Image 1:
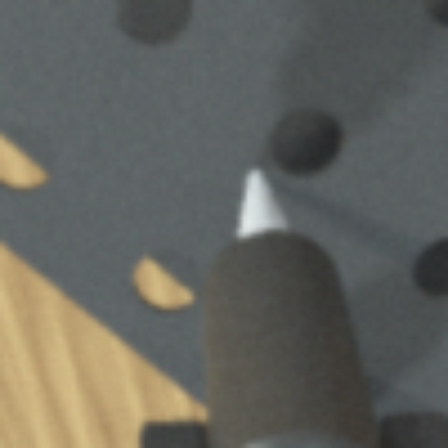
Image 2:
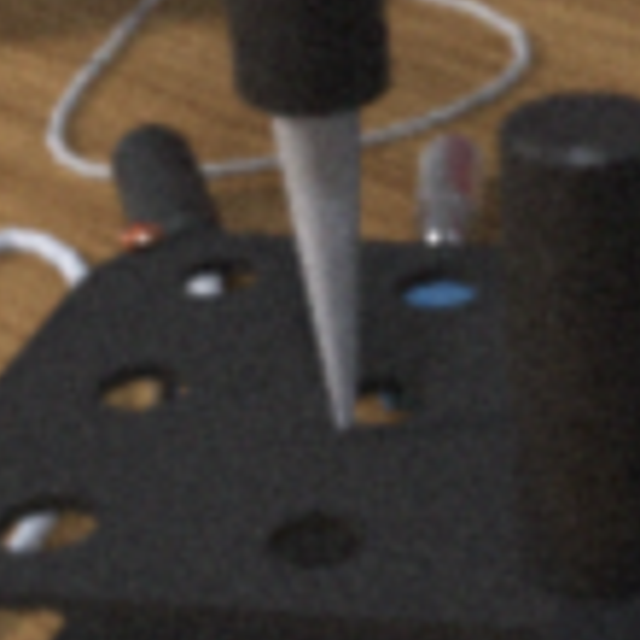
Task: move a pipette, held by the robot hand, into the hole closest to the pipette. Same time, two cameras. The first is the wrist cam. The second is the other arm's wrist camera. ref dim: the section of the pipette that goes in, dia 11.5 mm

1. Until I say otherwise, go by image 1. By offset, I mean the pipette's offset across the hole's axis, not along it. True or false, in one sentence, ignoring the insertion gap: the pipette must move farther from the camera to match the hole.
False, it must not move farther from the camera.
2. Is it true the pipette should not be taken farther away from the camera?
Yes
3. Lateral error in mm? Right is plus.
-9.5 mm
